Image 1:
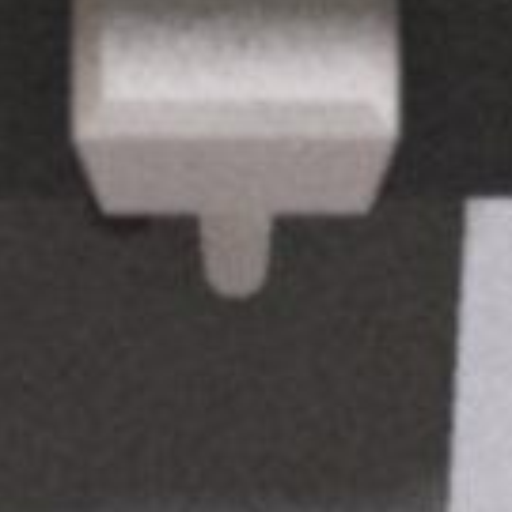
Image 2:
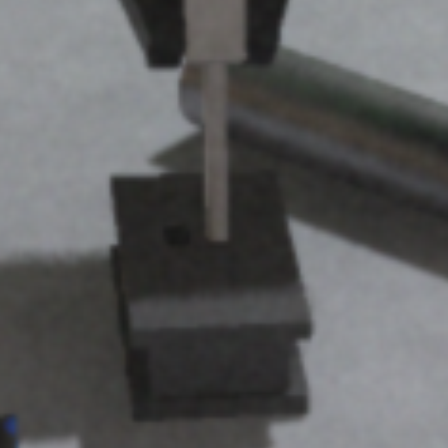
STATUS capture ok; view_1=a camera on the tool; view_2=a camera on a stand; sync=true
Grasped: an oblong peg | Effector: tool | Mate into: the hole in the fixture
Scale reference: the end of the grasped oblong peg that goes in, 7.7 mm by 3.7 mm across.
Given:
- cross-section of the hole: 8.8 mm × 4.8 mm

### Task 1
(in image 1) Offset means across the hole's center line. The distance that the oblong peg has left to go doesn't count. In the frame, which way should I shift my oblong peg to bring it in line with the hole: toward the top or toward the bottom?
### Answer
top
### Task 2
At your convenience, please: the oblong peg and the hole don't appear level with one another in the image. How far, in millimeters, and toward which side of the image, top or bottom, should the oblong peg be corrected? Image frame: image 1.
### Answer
Toward the top, 4 mm
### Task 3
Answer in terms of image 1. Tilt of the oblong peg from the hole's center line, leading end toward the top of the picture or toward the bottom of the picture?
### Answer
down
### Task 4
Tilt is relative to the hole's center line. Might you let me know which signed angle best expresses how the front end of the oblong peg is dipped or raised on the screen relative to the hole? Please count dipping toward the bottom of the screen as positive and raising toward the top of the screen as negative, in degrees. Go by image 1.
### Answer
+17°
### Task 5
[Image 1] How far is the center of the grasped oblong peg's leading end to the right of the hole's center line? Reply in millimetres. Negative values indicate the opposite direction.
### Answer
7
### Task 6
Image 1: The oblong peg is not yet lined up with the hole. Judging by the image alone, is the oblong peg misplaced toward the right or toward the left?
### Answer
Toward the right
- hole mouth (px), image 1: (119, 165)
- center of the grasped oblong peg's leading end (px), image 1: (235, 233)
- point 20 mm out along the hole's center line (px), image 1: (93, 198)
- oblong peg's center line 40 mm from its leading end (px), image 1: (235, 48)
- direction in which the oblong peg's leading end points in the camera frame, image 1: [0.00, 0.01, 1.00]
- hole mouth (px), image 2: (177, 235)
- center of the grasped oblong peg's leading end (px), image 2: (217, 237)
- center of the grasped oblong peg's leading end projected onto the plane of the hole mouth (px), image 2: (217, 243)
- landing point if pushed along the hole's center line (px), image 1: (235, 231)
